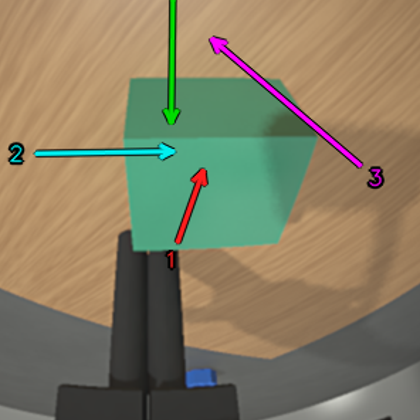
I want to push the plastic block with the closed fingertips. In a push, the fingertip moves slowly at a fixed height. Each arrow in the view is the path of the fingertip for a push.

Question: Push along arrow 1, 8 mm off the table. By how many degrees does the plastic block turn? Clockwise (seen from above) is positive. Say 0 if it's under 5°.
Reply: 0

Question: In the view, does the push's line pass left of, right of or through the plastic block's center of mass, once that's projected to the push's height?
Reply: Through it

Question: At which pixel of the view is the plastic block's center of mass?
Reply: (209, 164)
